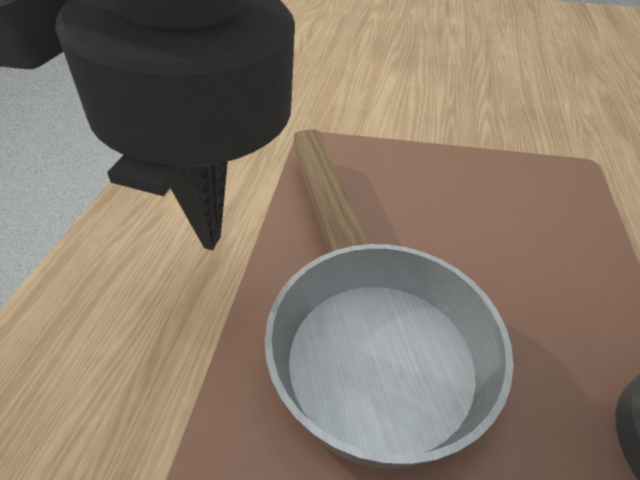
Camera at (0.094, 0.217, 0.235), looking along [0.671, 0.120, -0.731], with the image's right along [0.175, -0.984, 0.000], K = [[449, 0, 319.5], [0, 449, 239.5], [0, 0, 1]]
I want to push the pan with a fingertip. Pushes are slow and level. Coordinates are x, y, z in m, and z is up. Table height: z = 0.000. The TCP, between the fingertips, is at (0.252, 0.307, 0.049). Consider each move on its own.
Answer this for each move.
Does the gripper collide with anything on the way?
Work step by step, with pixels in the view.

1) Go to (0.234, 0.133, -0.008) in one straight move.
Path of the gripper's tip: (212, 242) to (505, 369)
Height above the table: 0.049 m to -0.008 m
After 0.052 m, a finger hits the pan at (304, 273).
Answer: Yes.

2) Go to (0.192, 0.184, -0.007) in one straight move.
Path of the gripper's tip: (212, 242) to (414, 425)
Height above the table: 0.049 m to -0.007 m
After 0.046 m, a finger hits the pan at (273, 305).
Answer: Yes.

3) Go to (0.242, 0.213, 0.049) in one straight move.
Path of the gripper's tip: (212, 242) to (377, 279)
Height above the table: 0.049 m to 0.049 m
Nothing is in the way.
Answer: No.

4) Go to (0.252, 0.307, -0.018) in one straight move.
Path of the gripper's tip: (212, 242) to (229, 310)
Height above the table: 0.049 m to -0.018 m
After 0.049 m, a finger hits the table at (230, 292).
Answer: Yes.
